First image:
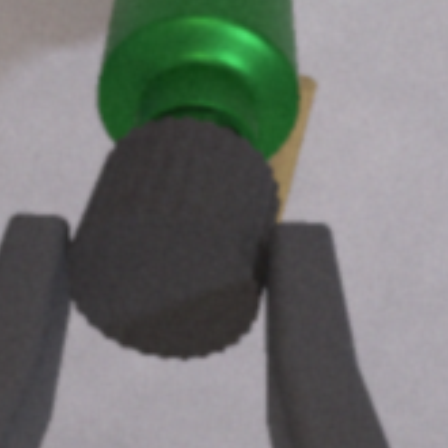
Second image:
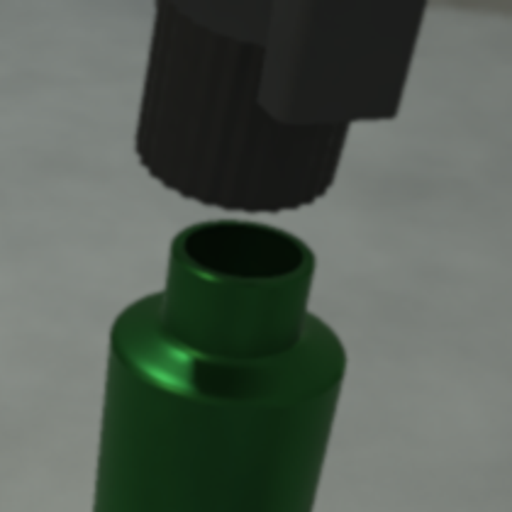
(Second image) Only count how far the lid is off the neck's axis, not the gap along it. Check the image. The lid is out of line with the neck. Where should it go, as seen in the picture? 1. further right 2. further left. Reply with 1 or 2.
1
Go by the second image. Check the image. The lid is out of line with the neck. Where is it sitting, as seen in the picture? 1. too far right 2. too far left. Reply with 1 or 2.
2
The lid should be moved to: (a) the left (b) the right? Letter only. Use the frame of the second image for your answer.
b
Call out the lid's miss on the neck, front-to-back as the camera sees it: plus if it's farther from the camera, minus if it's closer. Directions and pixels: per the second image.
-1.9 mm
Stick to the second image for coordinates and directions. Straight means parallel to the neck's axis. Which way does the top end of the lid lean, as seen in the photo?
Right
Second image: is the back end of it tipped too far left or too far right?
right
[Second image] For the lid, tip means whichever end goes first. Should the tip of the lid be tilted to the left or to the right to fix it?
The tip should be tilted to the right.
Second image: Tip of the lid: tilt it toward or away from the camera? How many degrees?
Toward, 7.6°
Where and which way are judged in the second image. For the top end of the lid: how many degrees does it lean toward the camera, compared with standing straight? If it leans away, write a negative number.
+7.6°
